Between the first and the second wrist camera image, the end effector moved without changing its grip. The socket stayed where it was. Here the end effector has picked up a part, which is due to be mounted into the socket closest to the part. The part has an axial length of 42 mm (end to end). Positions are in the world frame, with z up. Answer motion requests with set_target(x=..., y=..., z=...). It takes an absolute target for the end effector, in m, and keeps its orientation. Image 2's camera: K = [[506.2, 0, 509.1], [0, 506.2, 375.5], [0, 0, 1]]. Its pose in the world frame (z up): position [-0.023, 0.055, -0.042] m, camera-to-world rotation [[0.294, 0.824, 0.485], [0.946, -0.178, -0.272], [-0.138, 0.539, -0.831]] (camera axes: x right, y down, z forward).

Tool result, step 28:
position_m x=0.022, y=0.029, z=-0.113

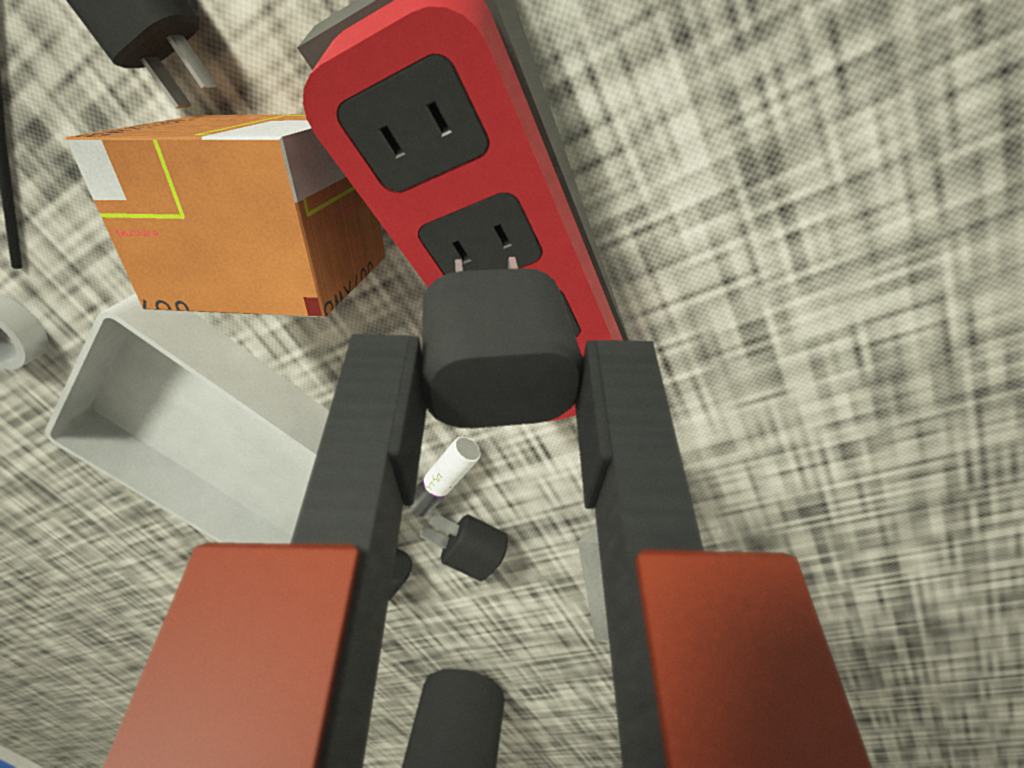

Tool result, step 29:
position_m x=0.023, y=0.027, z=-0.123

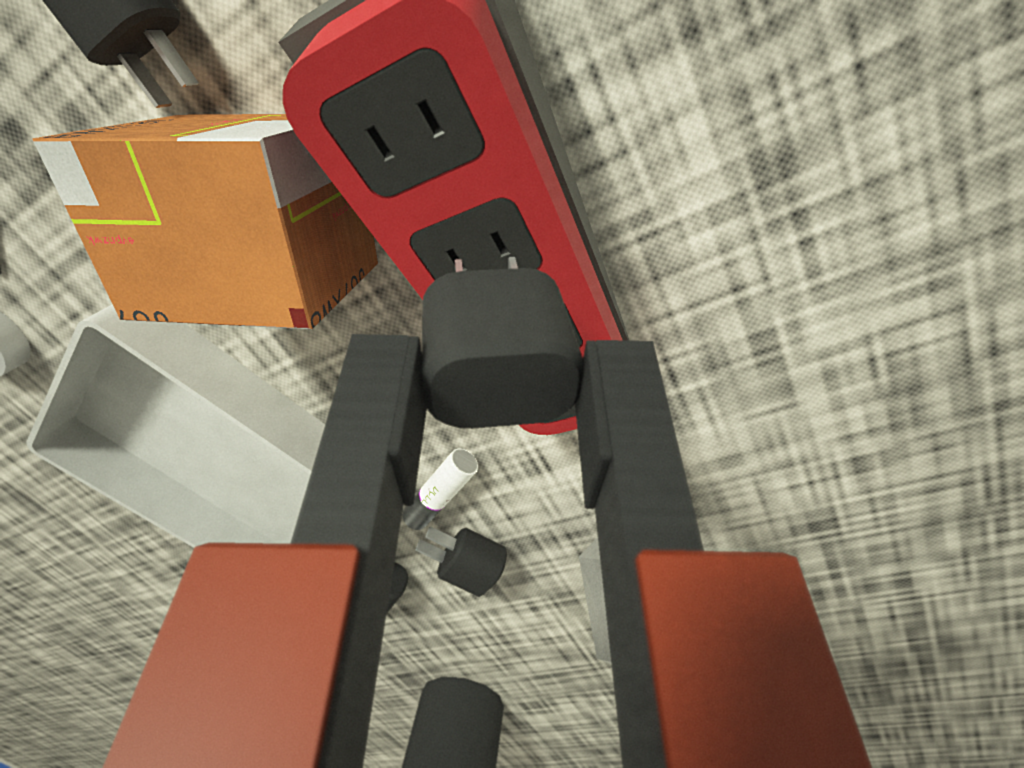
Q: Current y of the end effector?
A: 0.027 m
